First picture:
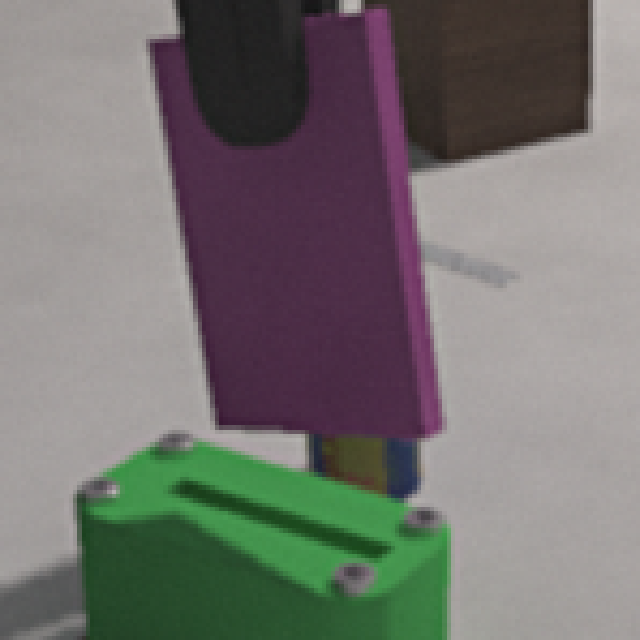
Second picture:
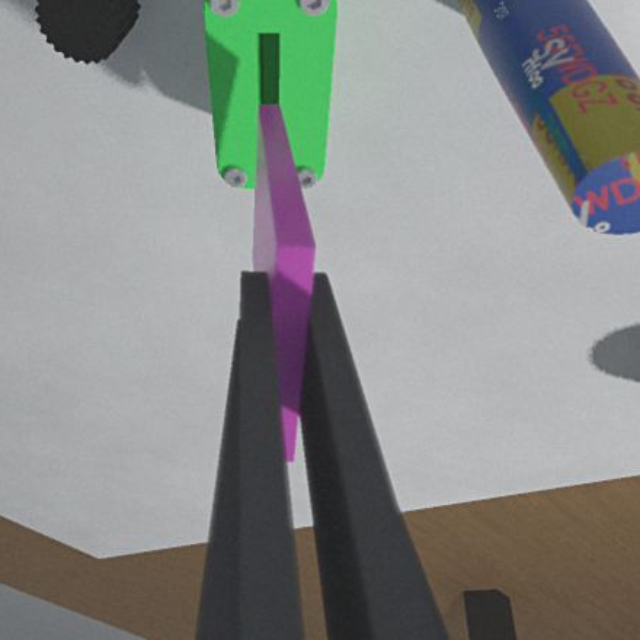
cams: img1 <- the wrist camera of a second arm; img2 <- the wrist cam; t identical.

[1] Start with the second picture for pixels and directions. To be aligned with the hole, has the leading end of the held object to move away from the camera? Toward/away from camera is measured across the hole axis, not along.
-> No
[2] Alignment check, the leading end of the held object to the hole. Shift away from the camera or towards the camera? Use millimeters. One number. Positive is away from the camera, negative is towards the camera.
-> -10
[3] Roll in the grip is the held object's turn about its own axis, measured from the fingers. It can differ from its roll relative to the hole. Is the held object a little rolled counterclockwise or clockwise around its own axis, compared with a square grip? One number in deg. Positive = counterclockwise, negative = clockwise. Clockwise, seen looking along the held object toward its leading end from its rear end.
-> 0
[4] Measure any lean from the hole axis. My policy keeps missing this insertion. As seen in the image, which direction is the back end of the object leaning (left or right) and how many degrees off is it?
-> Right, 5 degrees
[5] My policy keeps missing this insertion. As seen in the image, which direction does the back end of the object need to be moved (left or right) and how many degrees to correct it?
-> Left, 5 degrees
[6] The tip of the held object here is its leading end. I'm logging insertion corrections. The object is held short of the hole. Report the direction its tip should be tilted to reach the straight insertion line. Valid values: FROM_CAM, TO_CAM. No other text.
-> TO_CAM
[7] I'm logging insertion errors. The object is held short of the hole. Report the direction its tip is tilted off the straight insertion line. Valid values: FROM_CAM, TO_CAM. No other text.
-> FROM_CAM
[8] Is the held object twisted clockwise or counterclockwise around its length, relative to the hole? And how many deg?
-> 3° clockwise
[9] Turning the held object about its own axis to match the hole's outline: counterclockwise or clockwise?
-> Counterclockwise
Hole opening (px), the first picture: [276, 518]
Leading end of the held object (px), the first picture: [326, 430]
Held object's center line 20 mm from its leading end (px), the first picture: [306, 304]
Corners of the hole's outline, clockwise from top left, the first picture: [163, 491], [184, 478], [395, 546], [376, 561]
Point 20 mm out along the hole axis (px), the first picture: [272, 407]
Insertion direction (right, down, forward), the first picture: [-0.01, 0.89, 0.46]
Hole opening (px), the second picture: [268, 110]
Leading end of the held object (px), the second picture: [265, 185]
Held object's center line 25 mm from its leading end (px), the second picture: [271, 237]
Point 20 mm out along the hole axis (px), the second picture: [265, 154]
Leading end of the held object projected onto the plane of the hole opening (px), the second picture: [268, 142]
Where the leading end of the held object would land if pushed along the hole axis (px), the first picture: [327, 535]
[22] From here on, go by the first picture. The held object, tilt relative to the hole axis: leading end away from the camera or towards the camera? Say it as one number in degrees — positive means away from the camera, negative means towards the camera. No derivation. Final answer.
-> -12
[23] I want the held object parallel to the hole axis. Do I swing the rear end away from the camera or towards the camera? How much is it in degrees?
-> 12° towards
